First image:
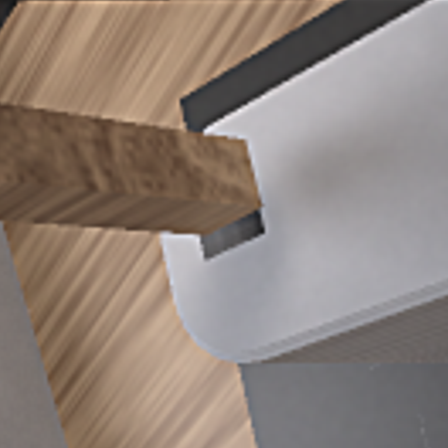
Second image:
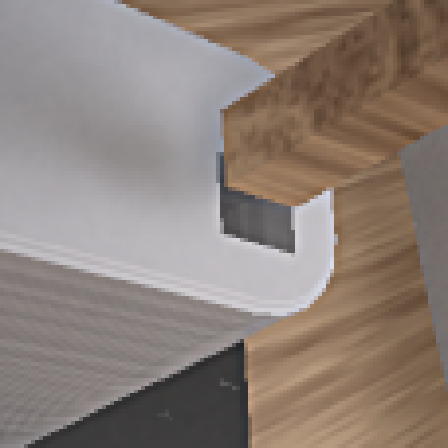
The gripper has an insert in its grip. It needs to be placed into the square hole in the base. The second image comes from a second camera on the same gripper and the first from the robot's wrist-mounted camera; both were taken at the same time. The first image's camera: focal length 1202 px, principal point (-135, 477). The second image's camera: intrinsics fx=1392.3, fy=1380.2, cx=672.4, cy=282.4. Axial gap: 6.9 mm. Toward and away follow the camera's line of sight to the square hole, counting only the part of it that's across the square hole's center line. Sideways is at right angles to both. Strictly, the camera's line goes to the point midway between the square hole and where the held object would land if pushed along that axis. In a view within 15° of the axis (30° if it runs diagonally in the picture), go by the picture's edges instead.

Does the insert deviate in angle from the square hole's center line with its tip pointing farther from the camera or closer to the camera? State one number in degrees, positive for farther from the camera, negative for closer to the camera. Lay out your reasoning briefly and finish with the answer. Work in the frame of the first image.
If it were straight, the insert would be seen about 39° from end-on
It's seen about 39° from end-on
Its back end leans 39 - 39 = 0°
Answer: 0
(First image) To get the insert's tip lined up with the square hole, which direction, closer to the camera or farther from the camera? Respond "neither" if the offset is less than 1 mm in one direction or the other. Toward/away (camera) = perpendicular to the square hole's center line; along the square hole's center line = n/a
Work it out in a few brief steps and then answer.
The first image: tip at (227, 188), square hole at (226, 211)
The second image: tip at (256, 161), square hole at (257, 203)
Let g be the gap along the axis, d the offset away from the first image's camera, and s the offset downward in the first image
s ≈ -2.6 mm
In the first image it looks 0.3 mm out along the axis: 0.62 g + 0.78 d + 0.01 s = 0.3
In the second image it looks -3.6 mm across the axis (down is positive): 0.91 d - 0.41 s = -3.6
Solving: g = 7.0 mm, d = -5.1 mm
Answer: farther
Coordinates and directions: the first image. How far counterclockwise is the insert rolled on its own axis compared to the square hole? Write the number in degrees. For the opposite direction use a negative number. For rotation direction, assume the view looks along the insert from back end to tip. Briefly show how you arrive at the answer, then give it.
Across its tip, its midline runs from (218, 155) to (235, 221)
Matched to the square hole, that would run from (219, 155) to (234, 222)
So it's rolled about 1° counterclockwise
Answer: +1
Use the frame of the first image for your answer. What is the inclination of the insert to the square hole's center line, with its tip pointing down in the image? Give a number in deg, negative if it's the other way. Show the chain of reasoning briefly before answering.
Tip at (227, 188)
30 mm back along its center line: (37, 167)
If it were straight, that would be at (37, 165)
The difference has a component of 2.4 px down in the image
At about 10.22 px/mm, that's 2.4 / 10.22 = 0.2 mm
Its back end leans asin(0.2 / 30) = 0° that way
Answer: 0
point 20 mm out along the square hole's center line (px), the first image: (113, 199)
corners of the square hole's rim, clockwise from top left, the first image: (189, 191), (248, 160), (265, 233), (204, 260)
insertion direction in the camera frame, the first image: [0.82, -0.06, 0.58]
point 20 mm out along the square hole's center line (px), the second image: (395, 126)
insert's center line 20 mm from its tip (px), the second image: (404, 73)
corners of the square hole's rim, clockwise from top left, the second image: (217, 151), (289, 176), (295, 255), (221, 233)
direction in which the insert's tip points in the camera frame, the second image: [-0.80, 0.35, 0.48]
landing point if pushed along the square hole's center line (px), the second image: (210, 188)
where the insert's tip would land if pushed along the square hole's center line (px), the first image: (264, 193)
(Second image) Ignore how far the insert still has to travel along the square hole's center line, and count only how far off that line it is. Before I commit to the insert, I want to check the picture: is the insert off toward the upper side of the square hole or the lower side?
It's off toward the upper side in the picture.
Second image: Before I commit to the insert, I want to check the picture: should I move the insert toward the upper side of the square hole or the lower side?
Move it toward the lower side in the picture.
